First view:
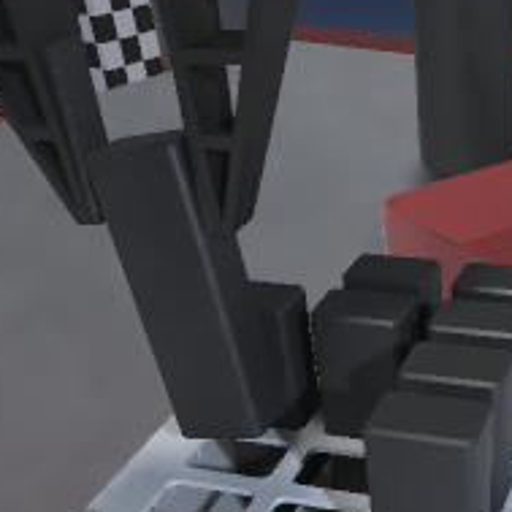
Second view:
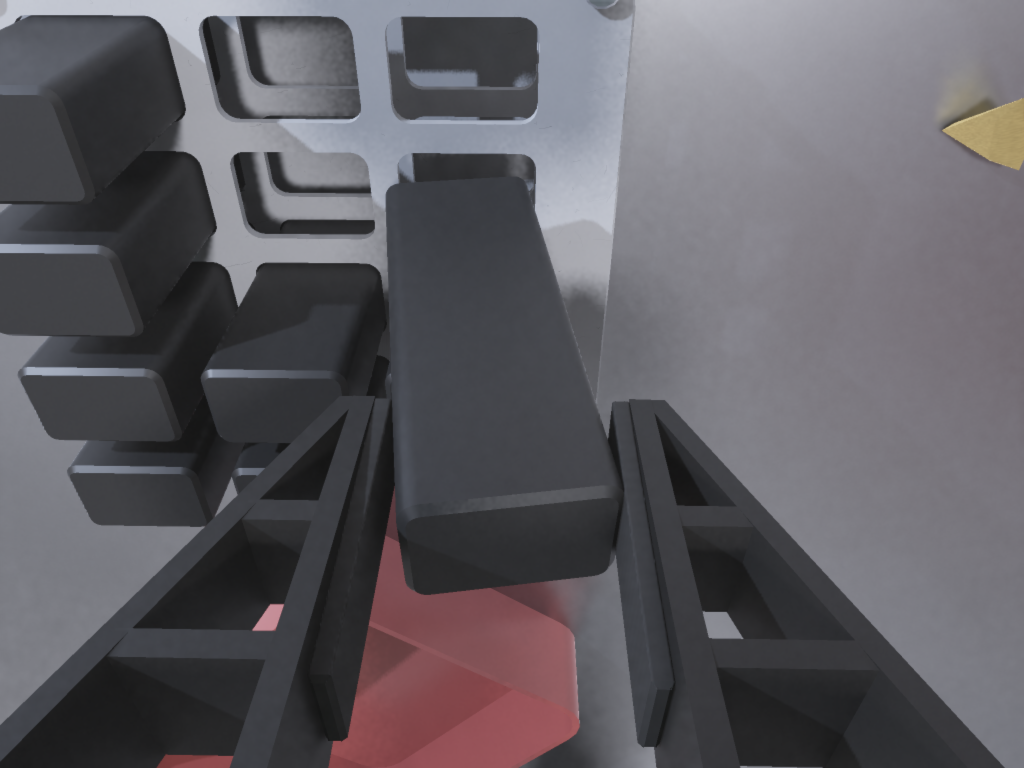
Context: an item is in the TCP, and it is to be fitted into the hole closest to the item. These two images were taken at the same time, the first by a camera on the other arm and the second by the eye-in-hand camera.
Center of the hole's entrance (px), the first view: (238, 453)
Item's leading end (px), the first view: (234, 424)
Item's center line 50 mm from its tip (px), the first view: (171, 227)
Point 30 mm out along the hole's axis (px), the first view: (216, 352)
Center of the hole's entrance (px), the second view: (467, 198)
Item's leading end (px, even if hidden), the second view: (458, 219)
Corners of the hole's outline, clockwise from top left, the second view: (395, 152), (536, 153), (534, 240), (403, 239)
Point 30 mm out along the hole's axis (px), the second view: (455, 283)
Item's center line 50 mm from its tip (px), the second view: (492, 424)
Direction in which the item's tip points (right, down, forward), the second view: [-0.13, -0.68, 0.73]
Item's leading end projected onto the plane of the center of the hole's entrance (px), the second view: (461, 196)
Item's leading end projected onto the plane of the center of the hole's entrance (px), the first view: (241, 455)
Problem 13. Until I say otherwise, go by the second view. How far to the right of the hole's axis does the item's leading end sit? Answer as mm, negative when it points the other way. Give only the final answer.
-1.2
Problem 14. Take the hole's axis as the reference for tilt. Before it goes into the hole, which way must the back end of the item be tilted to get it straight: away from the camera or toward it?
The back end must be tilted 2.7° toward the camera.
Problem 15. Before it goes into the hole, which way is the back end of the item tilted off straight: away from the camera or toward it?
The back end is tilted 2.7° away from the camera.
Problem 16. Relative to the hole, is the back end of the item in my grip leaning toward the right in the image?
Yes
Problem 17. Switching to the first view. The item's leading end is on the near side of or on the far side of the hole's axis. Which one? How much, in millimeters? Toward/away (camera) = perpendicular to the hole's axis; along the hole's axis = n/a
Near side, 1.0 mm
